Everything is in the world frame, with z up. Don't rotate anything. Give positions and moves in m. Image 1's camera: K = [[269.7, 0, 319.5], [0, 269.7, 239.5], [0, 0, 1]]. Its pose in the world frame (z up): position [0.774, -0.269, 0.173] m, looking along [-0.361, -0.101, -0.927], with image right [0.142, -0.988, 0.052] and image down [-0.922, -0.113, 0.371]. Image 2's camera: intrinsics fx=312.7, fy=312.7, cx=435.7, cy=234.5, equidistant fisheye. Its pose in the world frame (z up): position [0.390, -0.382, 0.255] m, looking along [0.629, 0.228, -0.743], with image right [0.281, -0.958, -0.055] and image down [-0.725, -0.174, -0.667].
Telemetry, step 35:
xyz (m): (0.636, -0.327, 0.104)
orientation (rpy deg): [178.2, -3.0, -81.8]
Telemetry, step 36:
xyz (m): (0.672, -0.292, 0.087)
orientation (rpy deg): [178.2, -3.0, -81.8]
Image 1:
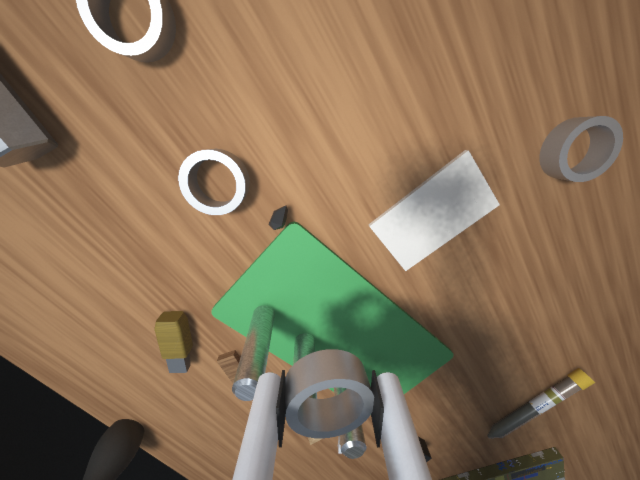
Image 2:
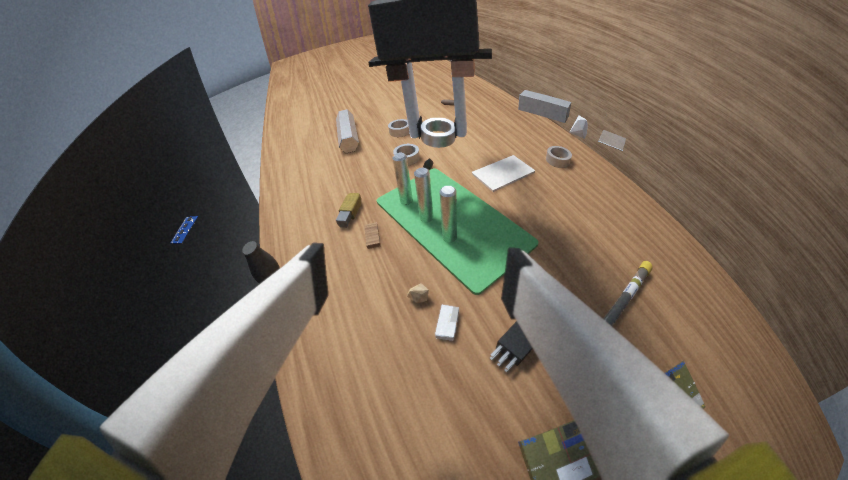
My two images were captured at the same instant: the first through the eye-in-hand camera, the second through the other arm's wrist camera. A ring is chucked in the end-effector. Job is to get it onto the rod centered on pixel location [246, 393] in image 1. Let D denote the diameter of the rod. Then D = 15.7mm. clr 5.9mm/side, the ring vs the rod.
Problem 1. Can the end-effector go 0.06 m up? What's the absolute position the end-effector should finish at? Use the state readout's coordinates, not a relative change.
(0.672, -0.292, 0.147)
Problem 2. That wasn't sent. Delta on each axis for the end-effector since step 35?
(0.036, 0.035, -0.017)
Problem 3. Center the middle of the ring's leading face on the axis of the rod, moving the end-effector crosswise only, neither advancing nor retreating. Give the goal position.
(0.647, -0.255, 0.087)
